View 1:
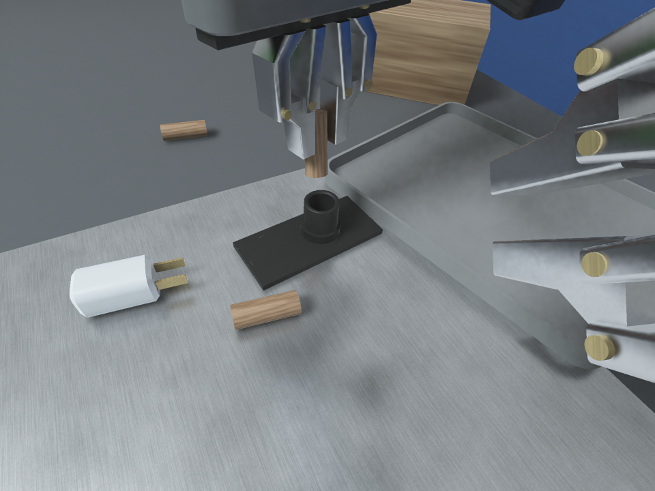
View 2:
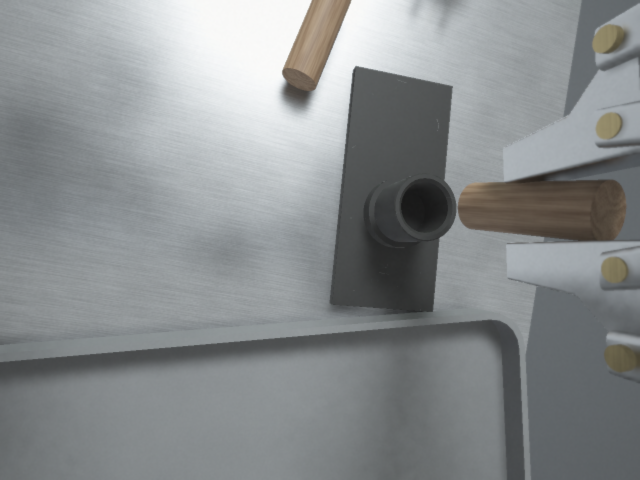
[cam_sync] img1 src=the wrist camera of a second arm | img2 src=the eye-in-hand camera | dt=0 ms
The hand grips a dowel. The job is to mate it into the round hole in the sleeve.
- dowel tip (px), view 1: (316, 173)
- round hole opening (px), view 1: (321, 200)
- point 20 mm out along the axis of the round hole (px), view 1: (323, 174)
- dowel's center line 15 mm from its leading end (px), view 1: (315, 148)
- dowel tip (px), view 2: (474, 206)
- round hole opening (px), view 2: (426, 207)
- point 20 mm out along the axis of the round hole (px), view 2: (460, 199)
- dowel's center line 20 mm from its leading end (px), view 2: (539, 208)
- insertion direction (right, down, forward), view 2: [-0.22, 0.02, 0.98]
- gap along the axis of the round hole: 15.3 mm
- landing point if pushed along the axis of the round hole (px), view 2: (447, 211)
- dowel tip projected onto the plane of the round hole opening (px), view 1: (315, 193)
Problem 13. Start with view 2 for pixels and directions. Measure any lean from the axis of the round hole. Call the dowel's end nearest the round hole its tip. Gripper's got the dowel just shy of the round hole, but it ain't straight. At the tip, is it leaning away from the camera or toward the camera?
Toward
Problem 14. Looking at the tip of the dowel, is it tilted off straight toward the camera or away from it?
Toward
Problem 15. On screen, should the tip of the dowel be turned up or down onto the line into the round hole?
down
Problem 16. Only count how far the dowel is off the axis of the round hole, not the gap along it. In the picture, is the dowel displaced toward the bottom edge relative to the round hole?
Yes
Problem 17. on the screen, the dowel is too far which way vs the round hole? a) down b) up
a
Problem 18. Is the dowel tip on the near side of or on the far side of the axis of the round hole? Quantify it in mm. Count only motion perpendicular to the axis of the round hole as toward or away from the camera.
7.0 mm to the far side
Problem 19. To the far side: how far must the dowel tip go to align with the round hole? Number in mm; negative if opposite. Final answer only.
-7.0
